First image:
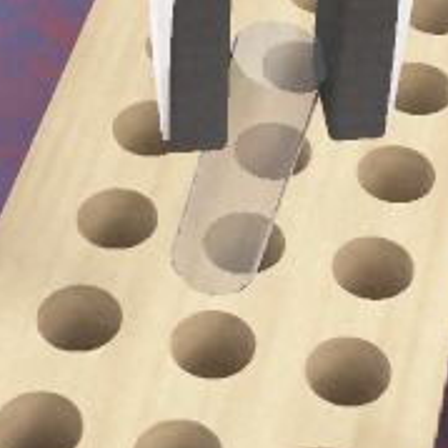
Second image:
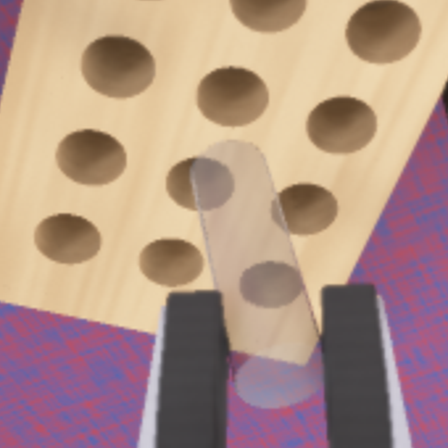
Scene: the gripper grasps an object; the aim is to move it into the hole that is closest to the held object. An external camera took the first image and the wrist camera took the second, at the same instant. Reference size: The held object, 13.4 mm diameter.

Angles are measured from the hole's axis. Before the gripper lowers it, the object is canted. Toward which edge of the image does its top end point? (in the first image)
Right
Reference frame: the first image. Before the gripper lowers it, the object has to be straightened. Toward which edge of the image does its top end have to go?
Left
